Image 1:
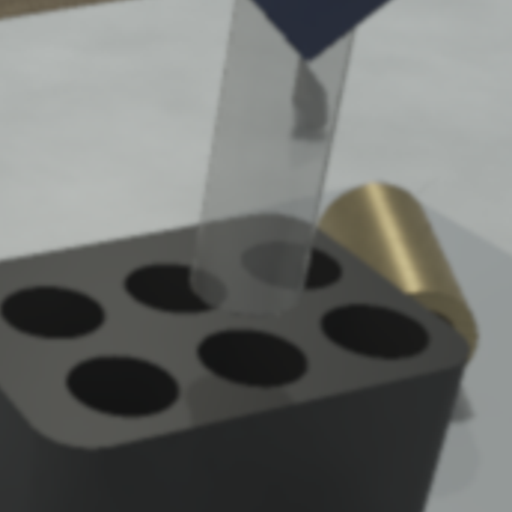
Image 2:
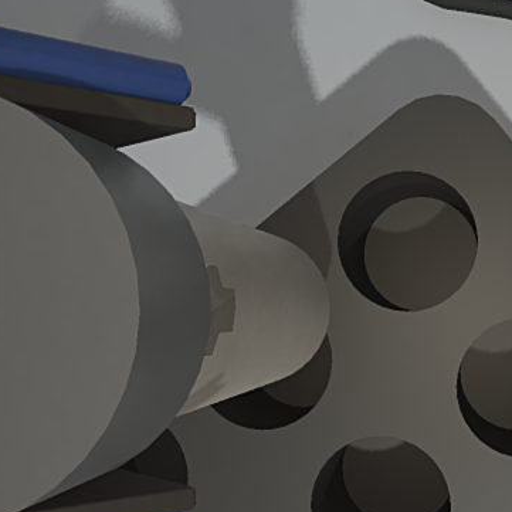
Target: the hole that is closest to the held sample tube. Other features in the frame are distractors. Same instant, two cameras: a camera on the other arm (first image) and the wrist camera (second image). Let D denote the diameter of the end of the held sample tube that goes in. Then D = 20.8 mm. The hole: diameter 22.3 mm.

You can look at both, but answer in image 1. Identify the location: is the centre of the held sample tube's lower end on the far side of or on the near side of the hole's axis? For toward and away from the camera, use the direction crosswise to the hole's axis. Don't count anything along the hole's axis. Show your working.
Image 1: leading end at (244, 291), hole at (252, 357)
Image 2: leading end at (256, 308), hole at (262, 360)
Let g be the gap along the axis, d the offset away from image 1's camera, and s the offset to the right in image 1
s ≈ -3.7 mm
In image 1 it looks 12.1 mm out along the axis: 0.86 g + 0.51 d = 12.1
In image 2 it looks -7.2 mm across the axis (down is positive): 0.98 d - 0.22 s = -7.2
Solving: g = 18.9 mm, d = -8.2 mm
So: near side
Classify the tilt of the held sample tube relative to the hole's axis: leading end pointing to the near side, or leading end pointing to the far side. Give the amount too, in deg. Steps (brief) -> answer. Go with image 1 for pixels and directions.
Leading end at (244, 291)
30 mm back along its center line: (271, 146)
If it were straight, that would be at (271, 146)
The difference has a component of 0.0 px to the near side
At about 2.26 px/mm, that's 0.0 / 2.26 = 0.0 mm
Its tail end leans asin(0.0 / 30) = 0° that way
So: 0 degrees
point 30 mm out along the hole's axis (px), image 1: (277, 224)
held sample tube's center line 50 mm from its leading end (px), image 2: (120, 308)
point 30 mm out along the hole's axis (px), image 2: (208, 372)
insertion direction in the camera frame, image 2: [0.04, 0.00, 1.00]
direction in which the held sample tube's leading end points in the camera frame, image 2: [0.04, 0.00, 1.00]
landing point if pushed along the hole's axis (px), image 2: (284, 308)
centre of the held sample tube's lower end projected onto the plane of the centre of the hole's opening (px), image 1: (229, 375)
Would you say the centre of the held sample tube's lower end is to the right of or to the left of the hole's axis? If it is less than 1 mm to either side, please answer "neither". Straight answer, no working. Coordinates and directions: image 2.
right
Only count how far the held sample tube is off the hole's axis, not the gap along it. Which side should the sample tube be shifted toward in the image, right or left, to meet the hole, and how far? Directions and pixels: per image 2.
Left, 3.6 mm
